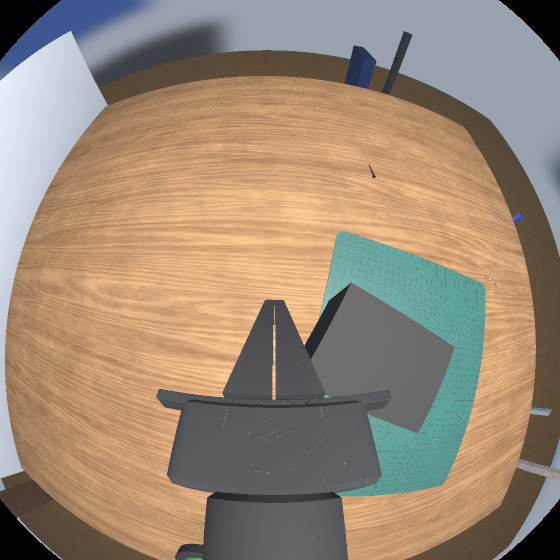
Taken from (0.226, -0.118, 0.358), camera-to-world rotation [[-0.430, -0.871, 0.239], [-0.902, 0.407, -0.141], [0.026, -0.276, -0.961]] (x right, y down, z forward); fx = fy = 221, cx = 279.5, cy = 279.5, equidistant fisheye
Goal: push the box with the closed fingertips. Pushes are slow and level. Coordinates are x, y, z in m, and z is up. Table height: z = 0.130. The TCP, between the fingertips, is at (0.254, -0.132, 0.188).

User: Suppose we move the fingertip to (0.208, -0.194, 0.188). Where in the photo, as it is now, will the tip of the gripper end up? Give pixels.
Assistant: (367, 319)

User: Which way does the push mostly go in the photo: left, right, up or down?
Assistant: right

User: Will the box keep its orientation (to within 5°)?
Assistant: No.
